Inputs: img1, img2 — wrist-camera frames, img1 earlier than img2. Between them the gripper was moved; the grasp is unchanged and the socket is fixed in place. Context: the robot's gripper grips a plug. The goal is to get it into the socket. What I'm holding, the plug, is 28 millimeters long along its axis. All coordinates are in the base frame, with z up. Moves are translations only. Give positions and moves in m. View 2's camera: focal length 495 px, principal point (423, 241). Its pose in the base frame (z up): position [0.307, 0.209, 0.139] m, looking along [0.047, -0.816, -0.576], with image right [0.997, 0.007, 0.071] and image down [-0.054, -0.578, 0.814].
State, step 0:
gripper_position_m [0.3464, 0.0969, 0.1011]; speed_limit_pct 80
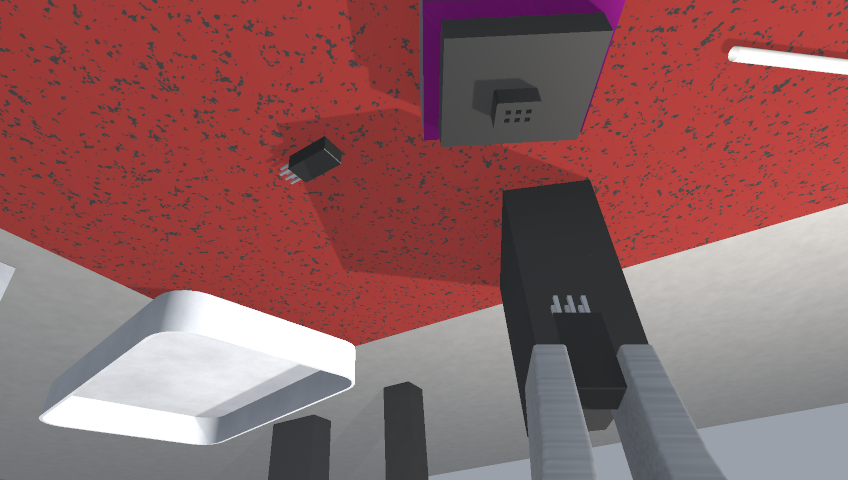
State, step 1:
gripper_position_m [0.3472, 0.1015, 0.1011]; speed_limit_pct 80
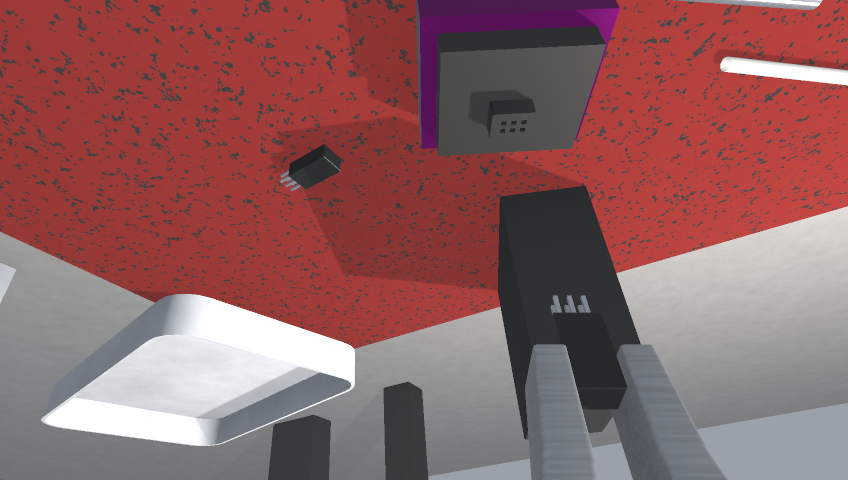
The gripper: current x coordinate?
0.3472
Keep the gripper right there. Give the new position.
[0.3472, 0.1015, 0.1011]
